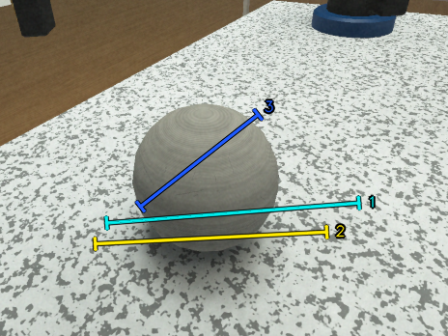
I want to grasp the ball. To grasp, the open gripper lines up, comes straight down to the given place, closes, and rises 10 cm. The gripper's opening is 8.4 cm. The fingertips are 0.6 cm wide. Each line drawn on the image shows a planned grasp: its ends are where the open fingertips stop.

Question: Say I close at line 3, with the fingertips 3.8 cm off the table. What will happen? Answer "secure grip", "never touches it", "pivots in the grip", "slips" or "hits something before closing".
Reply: secure grip
